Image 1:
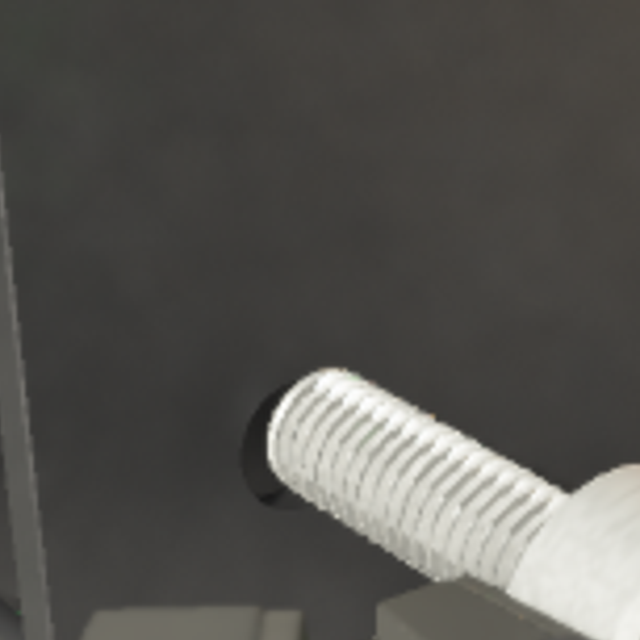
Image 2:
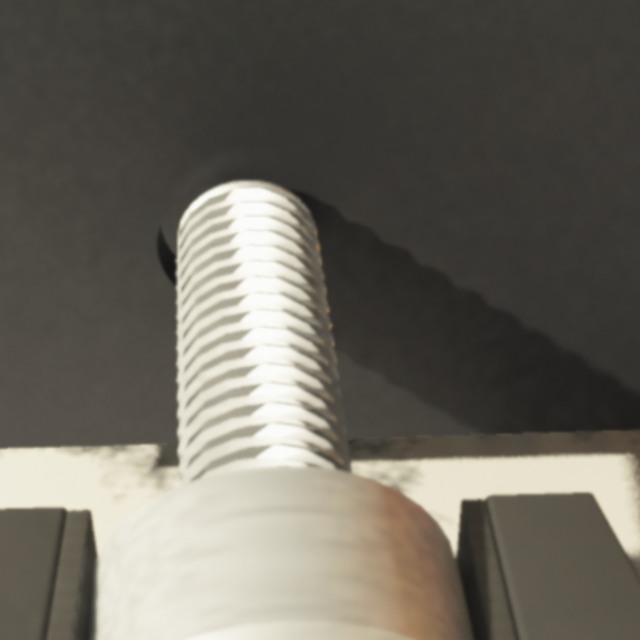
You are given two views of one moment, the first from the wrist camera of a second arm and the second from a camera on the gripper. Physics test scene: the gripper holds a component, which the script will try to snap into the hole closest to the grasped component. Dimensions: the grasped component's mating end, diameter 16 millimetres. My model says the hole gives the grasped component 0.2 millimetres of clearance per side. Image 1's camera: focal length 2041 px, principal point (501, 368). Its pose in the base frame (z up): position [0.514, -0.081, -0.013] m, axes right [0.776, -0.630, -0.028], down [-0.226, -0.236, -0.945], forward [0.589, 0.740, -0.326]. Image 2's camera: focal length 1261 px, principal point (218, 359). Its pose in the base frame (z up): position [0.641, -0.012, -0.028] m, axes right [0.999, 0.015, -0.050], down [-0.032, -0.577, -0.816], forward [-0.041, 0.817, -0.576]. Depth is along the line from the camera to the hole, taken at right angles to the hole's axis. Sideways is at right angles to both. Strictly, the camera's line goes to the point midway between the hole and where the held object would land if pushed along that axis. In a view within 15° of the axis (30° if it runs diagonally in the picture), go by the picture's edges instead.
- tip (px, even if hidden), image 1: (317, 427)
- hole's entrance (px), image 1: (298, 445)
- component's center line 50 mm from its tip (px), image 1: (607, 601)
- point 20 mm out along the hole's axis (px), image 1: (397, 492)
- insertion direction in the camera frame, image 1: [-0.63, -0.24, 0.74]
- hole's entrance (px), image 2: (228, 247)
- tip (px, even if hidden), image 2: (246, 235)
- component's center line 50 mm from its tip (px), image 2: (274, 594)
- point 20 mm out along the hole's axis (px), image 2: (226, 346)
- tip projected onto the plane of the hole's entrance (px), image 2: (246, 230)
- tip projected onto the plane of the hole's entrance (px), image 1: (312, 425)

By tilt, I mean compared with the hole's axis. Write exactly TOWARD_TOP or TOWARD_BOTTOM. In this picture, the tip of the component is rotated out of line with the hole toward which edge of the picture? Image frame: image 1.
TOWARD_TOP

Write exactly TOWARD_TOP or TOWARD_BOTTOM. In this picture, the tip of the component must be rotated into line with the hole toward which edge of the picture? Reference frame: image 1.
TOWARD_BOTTOM

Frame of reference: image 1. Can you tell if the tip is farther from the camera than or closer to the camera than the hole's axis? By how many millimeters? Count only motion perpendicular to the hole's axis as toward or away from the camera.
farther, 0.6 mm

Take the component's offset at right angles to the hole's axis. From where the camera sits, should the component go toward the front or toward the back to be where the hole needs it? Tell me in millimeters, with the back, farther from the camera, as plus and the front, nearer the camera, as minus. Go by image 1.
-0.6 mm

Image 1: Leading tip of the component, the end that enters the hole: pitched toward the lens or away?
Toward the lens

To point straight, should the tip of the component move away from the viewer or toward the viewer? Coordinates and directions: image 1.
away
